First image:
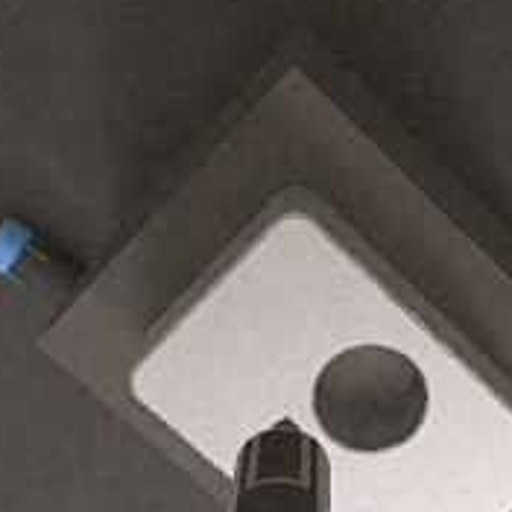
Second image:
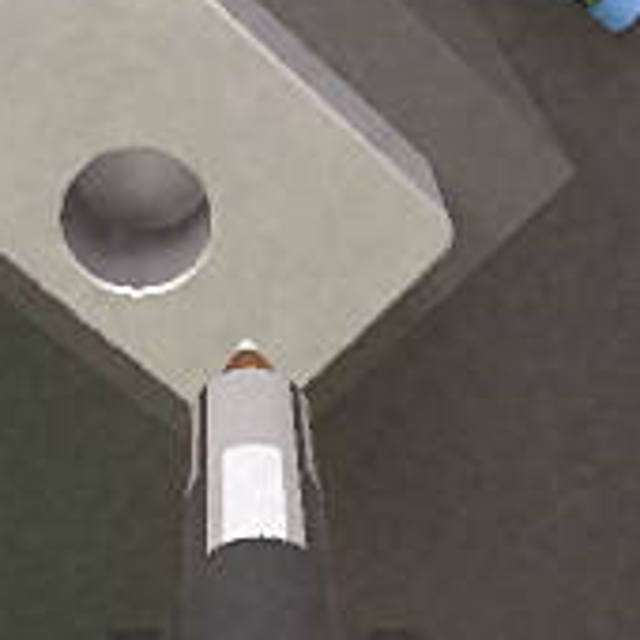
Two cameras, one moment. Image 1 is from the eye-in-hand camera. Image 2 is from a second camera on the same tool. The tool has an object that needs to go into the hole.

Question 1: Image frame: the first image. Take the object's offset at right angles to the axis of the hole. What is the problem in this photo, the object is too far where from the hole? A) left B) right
A
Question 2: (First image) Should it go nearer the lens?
No
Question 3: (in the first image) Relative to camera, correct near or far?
Far
